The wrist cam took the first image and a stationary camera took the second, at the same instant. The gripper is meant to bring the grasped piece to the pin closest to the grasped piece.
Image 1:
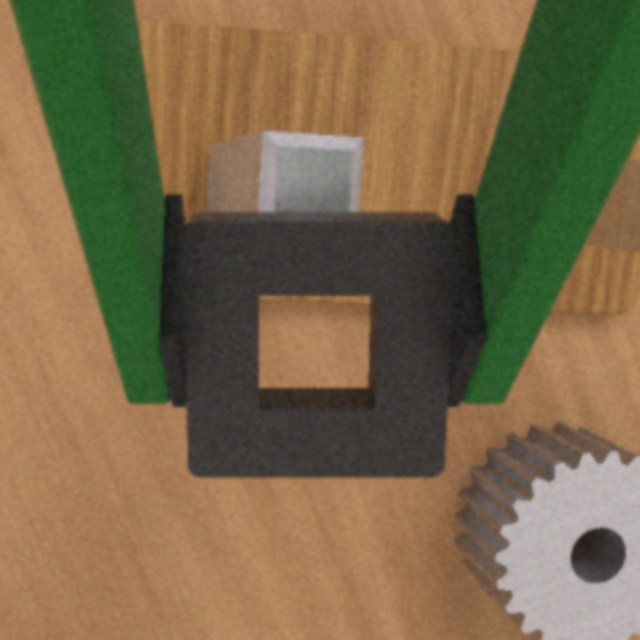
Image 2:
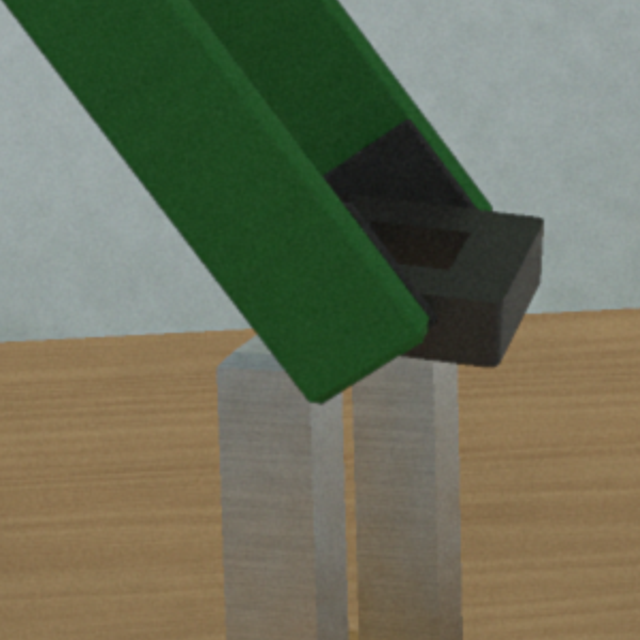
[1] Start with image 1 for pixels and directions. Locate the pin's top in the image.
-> (313,186)
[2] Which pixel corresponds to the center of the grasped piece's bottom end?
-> (314,335)
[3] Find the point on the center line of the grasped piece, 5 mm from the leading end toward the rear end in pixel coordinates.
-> (316,346)
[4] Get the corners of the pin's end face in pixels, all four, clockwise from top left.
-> (277,145), (353,150), (347,226), (273,222)
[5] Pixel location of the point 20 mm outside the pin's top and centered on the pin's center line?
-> (353,188)
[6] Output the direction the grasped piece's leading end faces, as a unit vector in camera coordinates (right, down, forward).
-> [0.00, -0.26, 0.96]
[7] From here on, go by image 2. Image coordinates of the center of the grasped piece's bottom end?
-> (407,309)
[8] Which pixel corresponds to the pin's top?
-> (278,344)
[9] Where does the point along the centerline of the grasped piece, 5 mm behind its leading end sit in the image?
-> (409,269)
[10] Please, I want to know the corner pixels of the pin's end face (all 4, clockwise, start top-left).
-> (232,352), (257,334), (324,337), (300,356)
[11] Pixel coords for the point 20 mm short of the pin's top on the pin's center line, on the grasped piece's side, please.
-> (273,178)
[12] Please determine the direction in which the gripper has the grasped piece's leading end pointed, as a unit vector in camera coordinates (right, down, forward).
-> [-0.03, 0.94, 0.33]
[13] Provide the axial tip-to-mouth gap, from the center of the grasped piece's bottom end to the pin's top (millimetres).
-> 5.1
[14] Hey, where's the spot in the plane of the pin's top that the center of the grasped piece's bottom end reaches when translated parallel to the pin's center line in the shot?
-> (408,352)
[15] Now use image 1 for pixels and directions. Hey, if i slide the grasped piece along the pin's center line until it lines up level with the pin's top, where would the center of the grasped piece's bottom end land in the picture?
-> (305,328)
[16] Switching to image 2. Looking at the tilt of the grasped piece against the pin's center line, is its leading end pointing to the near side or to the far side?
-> Far side
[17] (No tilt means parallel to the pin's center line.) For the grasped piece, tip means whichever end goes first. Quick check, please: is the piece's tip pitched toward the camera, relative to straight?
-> No
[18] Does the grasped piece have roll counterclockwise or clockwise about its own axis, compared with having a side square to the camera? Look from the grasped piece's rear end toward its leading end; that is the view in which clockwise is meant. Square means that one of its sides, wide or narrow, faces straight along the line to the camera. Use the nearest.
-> Clockwise
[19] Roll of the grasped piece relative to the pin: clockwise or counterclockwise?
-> Counterclockwise
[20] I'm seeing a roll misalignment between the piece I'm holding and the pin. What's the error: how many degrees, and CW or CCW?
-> 4° CCW
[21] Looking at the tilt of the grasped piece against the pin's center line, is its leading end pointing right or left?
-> Left
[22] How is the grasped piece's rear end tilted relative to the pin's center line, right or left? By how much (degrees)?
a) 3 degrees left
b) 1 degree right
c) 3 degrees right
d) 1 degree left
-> c
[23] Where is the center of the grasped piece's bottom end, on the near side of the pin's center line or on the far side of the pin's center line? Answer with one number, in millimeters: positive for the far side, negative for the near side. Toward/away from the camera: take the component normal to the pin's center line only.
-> -4.9
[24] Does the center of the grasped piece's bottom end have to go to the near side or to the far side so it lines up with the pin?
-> Far side
